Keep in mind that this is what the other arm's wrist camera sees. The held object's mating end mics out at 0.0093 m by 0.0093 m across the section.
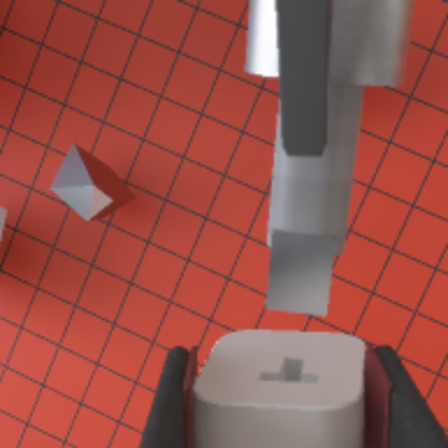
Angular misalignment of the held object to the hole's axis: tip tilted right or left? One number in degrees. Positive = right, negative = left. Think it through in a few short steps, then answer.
Tip at (299, 304)
20 mm back along its center line: (313, 173)
If it were straight, that would be at (299, 173)
The difference has a component of 13.9 px right
At about 6.87 px/mm, that's 13.9 / 6.87 = 2.0 mm
Its back end leans asin(2.0 / 20) = 6° that way, so its tip points left
Final answer: -6

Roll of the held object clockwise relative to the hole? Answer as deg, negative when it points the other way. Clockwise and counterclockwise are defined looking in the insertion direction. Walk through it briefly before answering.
Across its tip, its midline runs from (271, 300) to (327, 307)
Matched to the hole, that would run from (271, 300) to (327, 307)
So it's rolled about 0°
Final answer: 0

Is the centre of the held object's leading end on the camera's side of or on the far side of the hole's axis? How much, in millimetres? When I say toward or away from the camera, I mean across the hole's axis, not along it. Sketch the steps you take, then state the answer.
Tip at (299, 304), hole at (291, 369)
Gap along the axis ≈ 11.8 mm
Pushed straight in, it lands at (299, 373)
Its miss has a component of 4.0 px towards the camera
Scale that way ≈ 2.48 px/mm
Offset = 4.0 / 2.48 = 1.6 mm
Final answer: 1.6 mm to the camera's side

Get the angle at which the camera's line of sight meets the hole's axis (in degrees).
66

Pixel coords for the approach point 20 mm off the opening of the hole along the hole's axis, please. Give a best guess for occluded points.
(291, 250)

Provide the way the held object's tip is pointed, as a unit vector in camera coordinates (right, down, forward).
[-0.08, 0.91, 0.40]
